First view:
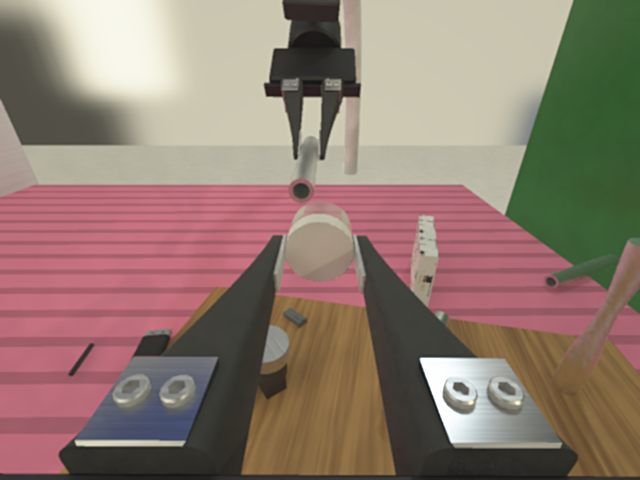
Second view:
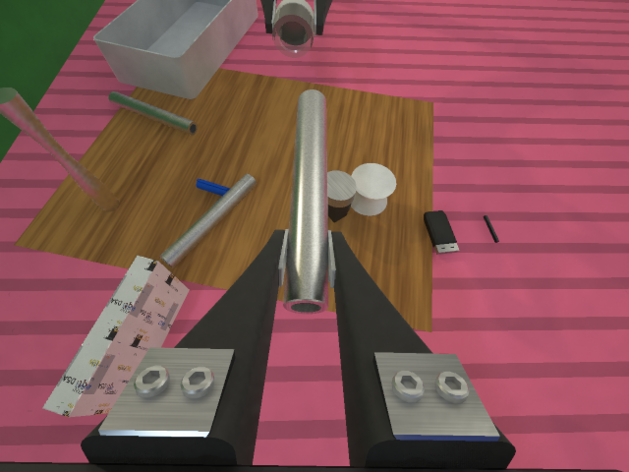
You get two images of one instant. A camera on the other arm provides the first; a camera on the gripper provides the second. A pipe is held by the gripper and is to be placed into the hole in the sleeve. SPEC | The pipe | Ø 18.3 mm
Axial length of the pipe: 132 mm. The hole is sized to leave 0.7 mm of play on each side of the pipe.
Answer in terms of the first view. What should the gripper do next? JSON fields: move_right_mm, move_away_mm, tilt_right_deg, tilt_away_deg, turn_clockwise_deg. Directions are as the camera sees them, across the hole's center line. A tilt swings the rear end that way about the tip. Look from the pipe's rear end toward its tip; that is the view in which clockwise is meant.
{"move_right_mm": 16.1, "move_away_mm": -4.6, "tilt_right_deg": 2, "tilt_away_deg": 4, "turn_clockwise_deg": 0}
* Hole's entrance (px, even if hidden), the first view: (321, 229)
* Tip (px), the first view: (301, 191)
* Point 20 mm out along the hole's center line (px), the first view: (322, 214)
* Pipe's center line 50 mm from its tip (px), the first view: (305, 168)
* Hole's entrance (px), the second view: (292, 37)
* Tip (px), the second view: (312, 103)
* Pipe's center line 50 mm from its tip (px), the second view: (310, 159)
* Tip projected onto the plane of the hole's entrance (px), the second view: (315, 40)
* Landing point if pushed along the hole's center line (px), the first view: (288, 231)
